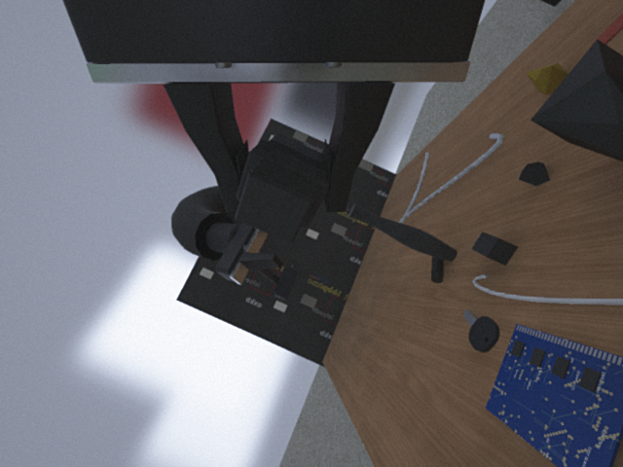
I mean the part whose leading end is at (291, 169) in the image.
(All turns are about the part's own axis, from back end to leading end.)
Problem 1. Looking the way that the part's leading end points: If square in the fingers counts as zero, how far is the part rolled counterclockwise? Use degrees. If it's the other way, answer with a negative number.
-23.0
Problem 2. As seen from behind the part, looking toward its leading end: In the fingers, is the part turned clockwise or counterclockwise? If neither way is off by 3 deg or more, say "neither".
Clockwise
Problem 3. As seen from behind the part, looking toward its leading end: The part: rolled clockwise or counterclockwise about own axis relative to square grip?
Clockwise
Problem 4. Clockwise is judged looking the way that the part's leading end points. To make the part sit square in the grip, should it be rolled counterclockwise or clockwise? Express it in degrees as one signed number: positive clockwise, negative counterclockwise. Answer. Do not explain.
-23.0
